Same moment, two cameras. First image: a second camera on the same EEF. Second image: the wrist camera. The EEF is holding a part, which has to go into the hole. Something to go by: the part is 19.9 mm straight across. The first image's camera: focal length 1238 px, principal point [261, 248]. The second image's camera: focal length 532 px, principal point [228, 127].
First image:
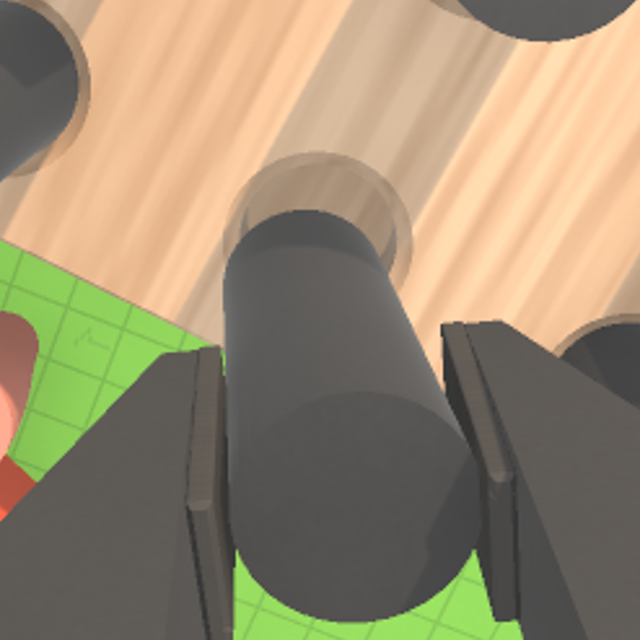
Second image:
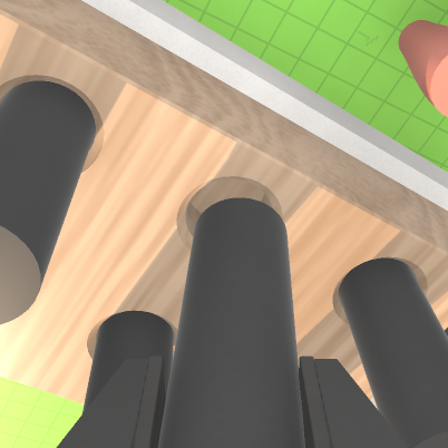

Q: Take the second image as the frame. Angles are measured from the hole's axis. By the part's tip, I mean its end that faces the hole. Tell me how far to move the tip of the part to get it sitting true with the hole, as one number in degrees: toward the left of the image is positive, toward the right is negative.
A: 6°
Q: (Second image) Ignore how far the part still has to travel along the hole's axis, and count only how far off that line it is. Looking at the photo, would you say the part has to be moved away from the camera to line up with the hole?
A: Yes
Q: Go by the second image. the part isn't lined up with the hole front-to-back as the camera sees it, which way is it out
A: forward, toward the camera
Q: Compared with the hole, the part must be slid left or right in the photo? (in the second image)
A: Left
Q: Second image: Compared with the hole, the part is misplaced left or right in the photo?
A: Right
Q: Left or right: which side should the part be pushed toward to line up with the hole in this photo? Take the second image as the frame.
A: left
